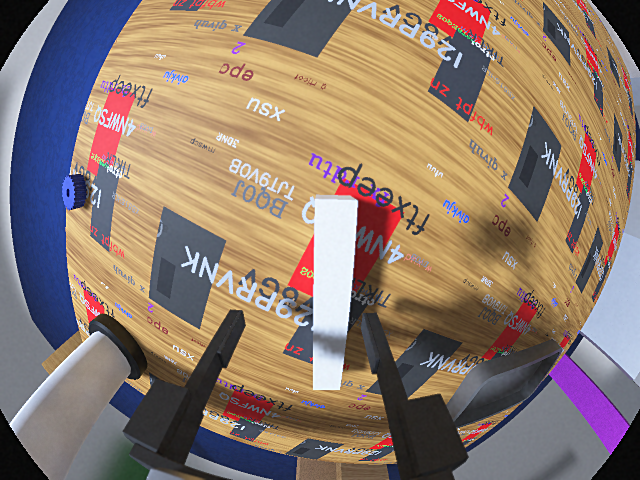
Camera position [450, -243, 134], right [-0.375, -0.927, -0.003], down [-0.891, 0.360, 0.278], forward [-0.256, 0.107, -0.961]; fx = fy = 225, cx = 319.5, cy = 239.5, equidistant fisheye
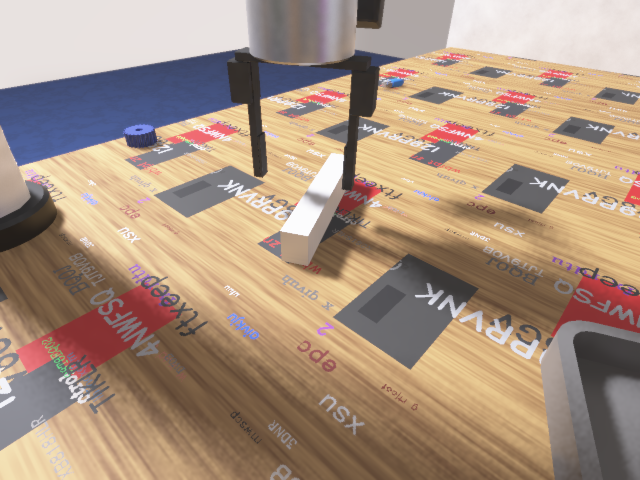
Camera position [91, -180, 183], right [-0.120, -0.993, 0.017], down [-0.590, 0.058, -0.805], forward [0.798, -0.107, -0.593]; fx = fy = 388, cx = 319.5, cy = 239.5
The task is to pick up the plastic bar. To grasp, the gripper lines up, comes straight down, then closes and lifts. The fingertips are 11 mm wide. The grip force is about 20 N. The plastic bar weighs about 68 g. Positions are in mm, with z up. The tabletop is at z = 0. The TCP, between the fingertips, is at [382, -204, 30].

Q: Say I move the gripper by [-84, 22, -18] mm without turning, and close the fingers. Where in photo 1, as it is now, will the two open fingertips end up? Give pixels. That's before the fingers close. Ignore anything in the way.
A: [281, 384] and [361, 384]

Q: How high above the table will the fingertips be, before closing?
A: 11 mm

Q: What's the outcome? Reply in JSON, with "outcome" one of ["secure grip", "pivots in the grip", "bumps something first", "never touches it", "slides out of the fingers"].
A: {"outcome": "never touches it"}
